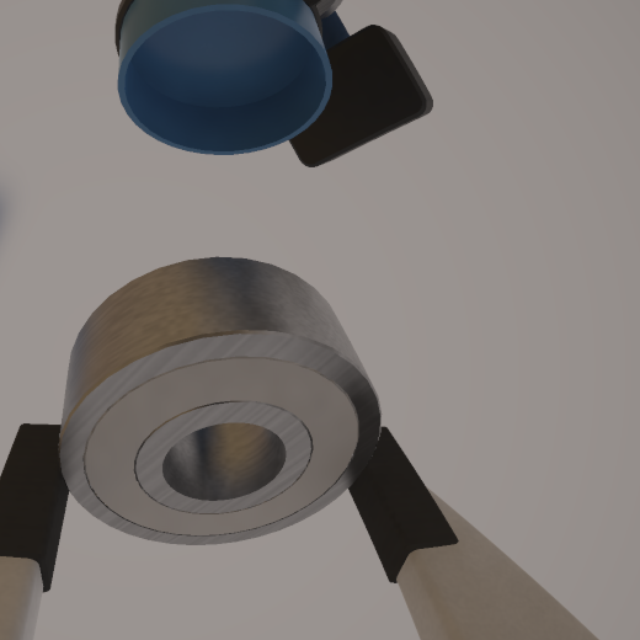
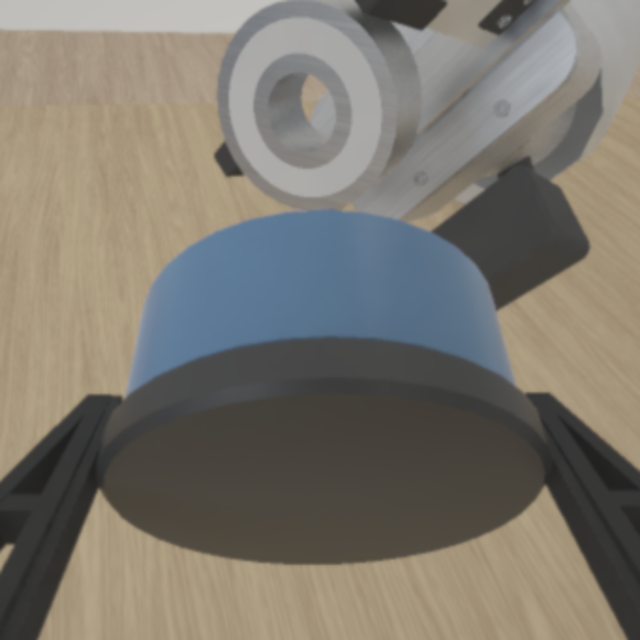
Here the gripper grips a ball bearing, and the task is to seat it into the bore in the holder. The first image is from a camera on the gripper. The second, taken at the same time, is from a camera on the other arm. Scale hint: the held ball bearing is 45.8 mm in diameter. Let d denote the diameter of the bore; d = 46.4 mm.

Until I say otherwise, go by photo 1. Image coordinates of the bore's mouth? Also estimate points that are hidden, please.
(226, 90)
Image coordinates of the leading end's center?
(210, 383)
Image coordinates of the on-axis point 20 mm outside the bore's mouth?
(233, 155)
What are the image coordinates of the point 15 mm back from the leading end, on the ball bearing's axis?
(223, 454)
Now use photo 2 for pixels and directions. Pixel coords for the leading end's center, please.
(300, 113)
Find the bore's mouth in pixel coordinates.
(317, 340)
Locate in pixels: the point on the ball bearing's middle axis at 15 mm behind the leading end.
(329, 101)
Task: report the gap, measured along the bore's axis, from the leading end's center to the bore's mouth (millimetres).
69.0 mm
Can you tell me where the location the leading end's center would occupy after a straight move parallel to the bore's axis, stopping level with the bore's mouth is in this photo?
(305, 369)
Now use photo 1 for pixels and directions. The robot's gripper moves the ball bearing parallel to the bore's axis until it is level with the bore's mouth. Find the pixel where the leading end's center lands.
(196, 78)
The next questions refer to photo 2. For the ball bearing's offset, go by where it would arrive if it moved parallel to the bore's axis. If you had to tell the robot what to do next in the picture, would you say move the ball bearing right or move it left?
I'd say move it right.
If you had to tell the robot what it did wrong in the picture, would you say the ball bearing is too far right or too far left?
I'd say it's too far left.
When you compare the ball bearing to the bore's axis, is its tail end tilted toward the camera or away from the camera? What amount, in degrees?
Away, 22°
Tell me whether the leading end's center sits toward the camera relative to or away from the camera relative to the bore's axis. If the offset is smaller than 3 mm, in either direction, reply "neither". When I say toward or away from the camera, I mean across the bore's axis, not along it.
Away
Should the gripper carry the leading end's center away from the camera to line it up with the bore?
No
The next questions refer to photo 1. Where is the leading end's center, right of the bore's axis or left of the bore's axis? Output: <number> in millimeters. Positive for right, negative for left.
-6.4
